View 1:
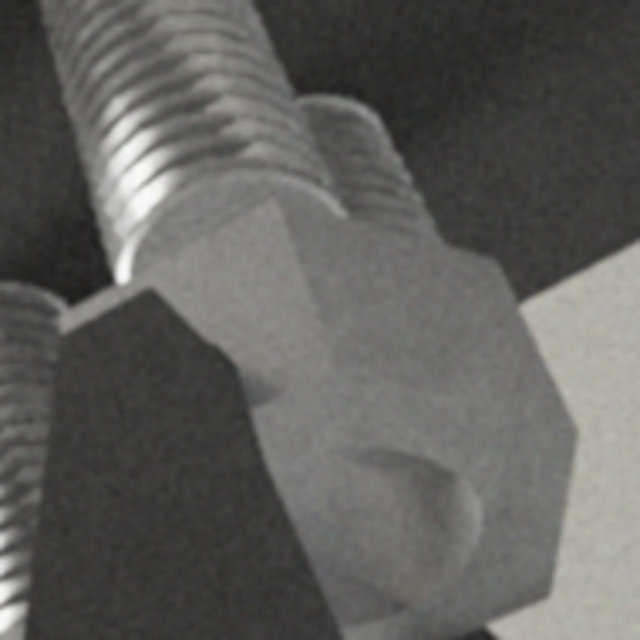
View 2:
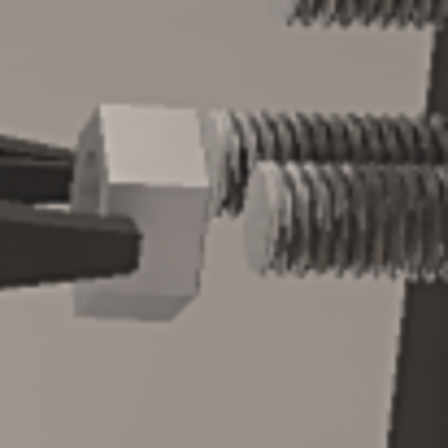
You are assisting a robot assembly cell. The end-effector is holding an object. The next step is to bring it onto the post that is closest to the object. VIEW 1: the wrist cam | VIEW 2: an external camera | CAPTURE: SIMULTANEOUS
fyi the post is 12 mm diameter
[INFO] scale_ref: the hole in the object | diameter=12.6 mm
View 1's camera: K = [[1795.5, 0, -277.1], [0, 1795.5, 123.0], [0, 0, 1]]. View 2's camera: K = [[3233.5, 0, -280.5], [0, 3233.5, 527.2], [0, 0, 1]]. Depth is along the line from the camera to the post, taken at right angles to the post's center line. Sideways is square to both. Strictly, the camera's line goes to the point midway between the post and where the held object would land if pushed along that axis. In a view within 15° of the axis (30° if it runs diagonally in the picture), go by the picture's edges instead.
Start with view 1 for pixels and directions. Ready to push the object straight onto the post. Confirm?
Yes. It's lined up and straight, so guide it straight on.

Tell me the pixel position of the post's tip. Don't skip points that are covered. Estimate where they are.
(236, 265)

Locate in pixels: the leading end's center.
(272, 367)

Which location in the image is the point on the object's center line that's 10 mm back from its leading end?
(328, 541)

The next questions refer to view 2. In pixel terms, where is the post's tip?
(256, 219)

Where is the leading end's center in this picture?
(186, 217)

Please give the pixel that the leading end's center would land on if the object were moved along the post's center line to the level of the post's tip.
(256, 218)

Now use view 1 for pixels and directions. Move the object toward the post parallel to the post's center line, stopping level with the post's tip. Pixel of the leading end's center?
(235, 266)
